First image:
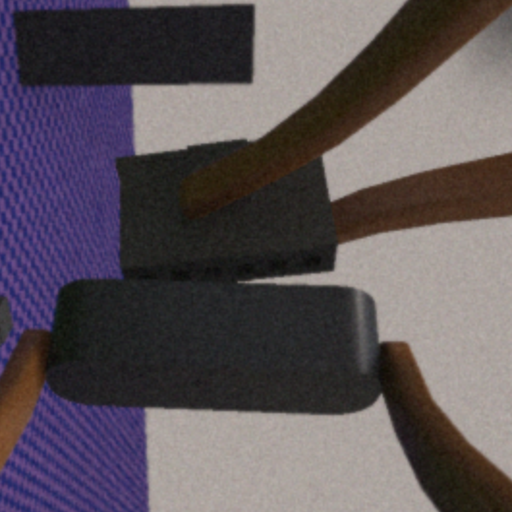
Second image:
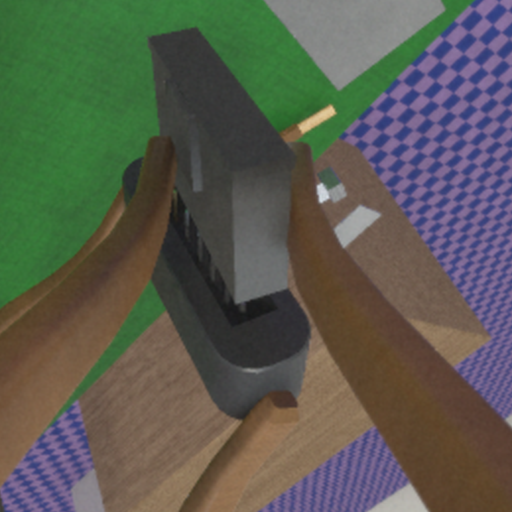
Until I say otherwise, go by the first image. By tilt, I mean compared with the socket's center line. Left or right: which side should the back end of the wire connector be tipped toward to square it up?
Right

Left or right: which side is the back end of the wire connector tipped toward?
Left

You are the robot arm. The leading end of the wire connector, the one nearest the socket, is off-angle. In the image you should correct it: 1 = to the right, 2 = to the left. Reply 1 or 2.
2

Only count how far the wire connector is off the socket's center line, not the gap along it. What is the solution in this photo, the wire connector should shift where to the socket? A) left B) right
A

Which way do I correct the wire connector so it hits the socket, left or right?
left
